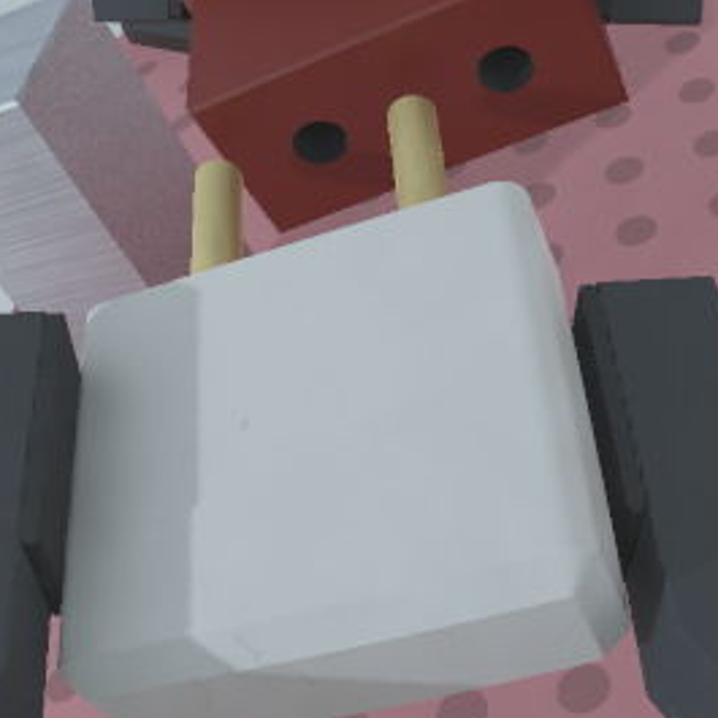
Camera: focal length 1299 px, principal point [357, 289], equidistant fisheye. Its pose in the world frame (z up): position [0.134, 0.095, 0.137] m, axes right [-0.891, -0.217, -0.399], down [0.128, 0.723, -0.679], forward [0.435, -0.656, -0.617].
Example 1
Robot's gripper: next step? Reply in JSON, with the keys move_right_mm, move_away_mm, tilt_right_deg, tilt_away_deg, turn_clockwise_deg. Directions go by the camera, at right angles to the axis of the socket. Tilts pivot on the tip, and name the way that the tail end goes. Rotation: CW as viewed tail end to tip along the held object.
{"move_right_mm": 9.3, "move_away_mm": -0.1, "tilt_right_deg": 0, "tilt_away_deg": 0, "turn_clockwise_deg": -5}
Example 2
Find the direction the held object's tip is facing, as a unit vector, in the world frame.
[0.25, -0.96, 0.11]
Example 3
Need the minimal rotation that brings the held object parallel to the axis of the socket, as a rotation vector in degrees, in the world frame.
[0, 0, 0]
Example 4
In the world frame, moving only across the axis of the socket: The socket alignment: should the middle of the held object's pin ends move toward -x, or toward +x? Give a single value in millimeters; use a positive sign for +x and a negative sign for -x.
-8.5
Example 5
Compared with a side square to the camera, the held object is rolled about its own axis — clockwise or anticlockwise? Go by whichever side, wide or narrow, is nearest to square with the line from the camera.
anticlockwise
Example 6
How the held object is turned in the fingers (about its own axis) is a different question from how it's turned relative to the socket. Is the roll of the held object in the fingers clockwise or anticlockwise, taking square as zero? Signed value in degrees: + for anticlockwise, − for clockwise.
20
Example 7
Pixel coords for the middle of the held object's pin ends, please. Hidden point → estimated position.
[313, 142]
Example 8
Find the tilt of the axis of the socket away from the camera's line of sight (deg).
40°
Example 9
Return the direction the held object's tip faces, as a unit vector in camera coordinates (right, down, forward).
[-0.06, -0.74, 0.67]
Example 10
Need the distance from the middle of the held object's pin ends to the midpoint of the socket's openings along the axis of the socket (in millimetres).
3.7 mm
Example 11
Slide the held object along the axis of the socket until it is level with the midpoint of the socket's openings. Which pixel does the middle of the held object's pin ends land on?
[311, 116]
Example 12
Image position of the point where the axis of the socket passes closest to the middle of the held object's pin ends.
[415, 132]
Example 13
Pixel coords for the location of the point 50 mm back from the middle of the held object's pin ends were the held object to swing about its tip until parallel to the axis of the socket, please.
[340, 641]
